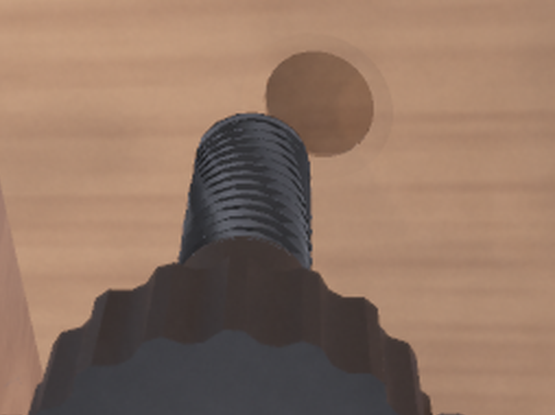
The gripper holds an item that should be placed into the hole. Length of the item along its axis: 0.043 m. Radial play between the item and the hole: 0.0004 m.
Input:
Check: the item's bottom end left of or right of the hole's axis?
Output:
Left

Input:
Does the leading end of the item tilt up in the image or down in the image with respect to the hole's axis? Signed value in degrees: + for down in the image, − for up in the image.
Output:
-3

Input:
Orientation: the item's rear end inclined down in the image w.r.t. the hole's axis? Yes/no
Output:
Yes

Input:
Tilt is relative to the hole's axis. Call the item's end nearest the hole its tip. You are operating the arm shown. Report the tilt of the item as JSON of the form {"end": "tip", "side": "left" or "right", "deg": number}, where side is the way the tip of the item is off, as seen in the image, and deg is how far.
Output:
{"end": "tip", "side": "left", "deg": 14}

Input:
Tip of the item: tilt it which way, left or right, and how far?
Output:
14° to the right

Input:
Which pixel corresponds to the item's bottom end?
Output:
[252, 162]

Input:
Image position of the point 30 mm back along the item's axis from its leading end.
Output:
[237, 373]

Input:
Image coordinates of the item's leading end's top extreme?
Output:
[250, 111]

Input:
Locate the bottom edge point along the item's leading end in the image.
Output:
[254, 211]

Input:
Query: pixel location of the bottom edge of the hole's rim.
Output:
[317, 160]

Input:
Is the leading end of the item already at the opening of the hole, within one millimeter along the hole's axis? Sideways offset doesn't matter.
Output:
No

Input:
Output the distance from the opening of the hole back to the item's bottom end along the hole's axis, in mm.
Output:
14 mm

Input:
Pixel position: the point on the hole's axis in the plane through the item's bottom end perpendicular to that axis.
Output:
[277, 167]

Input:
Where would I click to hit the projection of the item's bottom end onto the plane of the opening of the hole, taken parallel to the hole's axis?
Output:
[294, 103]
